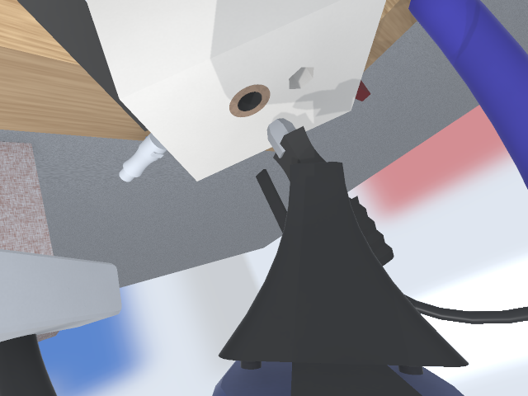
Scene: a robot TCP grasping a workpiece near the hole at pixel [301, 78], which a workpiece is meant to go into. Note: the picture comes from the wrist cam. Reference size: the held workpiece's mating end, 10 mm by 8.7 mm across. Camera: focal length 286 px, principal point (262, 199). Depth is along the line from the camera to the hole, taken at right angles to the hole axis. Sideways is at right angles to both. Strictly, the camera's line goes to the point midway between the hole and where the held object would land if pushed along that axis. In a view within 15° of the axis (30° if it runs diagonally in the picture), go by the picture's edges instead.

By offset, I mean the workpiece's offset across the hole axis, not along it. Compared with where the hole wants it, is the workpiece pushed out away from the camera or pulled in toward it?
Pushed out

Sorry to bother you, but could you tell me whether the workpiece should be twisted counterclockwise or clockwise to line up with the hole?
Counterclockwise

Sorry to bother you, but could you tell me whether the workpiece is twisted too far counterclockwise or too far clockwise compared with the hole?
Clockwise

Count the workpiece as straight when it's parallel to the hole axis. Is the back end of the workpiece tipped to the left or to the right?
right

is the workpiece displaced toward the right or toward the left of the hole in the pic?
toward the left

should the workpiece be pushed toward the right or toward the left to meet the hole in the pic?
toward the right

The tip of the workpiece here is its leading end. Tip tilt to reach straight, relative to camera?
11° away from the camera.

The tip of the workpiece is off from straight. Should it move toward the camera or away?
away
